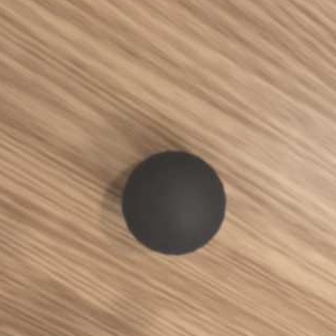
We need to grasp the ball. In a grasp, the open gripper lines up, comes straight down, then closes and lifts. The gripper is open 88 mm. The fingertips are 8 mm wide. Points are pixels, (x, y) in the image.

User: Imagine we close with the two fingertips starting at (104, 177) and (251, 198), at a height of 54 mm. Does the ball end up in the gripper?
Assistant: No
